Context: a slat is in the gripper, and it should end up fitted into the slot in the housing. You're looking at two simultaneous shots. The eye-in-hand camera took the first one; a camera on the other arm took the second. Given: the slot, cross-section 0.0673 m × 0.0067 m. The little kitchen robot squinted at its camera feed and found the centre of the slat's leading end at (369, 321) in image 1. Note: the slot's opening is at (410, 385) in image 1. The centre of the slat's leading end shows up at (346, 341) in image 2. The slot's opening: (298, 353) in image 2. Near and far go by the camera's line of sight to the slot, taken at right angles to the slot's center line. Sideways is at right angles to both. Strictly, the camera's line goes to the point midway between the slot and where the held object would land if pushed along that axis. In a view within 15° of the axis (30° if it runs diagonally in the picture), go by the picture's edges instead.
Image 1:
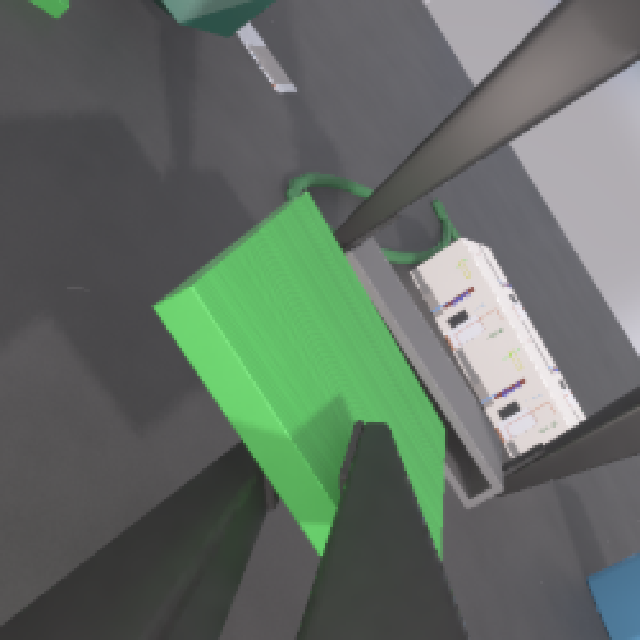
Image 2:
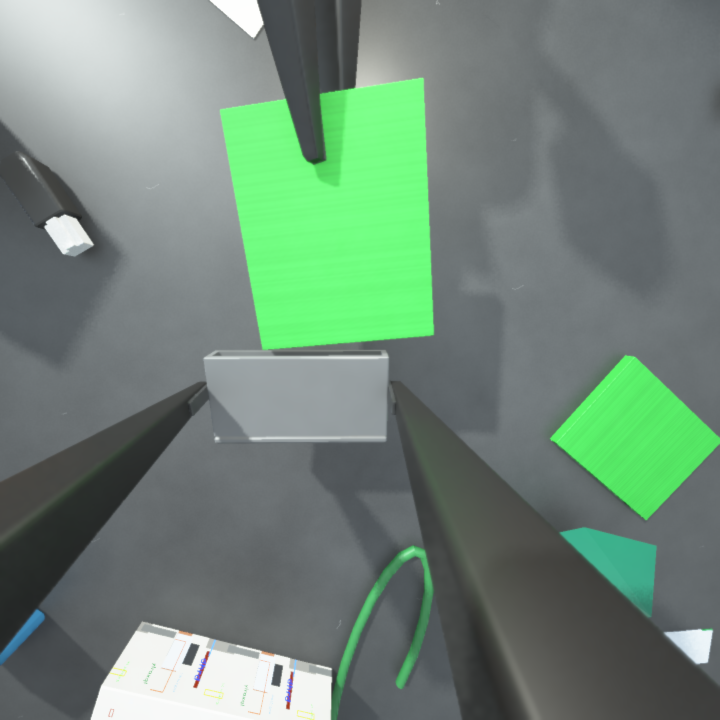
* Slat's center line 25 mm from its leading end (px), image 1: (356, 358)
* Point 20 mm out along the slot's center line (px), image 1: (402, 411)
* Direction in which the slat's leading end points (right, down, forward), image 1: [0.01, -0.33, 0.94]
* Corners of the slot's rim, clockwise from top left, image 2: (211, 356), (218, 351), (381, 351), (382, 355)
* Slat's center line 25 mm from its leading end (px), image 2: (339, 276)
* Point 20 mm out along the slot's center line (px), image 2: (296, 303)
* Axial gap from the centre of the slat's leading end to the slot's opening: 5.3 mm
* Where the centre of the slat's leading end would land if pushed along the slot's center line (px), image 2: (347, 354)
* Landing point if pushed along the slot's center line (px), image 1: (372, 317)
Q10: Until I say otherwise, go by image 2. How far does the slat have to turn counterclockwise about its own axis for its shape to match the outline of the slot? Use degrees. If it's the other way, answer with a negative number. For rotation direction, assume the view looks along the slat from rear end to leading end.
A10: 4
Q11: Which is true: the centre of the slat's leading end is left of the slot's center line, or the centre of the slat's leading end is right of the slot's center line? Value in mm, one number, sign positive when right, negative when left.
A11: 19.4
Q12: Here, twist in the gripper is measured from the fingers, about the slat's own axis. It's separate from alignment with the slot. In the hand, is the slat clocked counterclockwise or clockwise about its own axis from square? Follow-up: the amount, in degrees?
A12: 27 degrees counterclockwise
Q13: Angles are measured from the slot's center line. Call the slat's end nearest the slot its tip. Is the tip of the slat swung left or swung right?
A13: It's swung right.
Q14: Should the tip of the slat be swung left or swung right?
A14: It should be swung left.
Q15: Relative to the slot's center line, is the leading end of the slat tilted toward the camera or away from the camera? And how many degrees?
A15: 2 degrees toward
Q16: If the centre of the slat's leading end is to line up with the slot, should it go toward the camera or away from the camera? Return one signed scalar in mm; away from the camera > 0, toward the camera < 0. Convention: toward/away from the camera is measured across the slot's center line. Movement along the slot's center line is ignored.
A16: 3.2
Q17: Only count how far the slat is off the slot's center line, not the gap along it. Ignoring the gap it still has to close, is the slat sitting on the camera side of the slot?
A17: Yes
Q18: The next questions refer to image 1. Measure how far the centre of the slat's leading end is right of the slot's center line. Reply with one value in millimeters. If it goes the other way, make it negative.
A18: -15.7
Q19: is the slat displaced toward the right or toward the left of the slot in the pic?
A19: toward the left
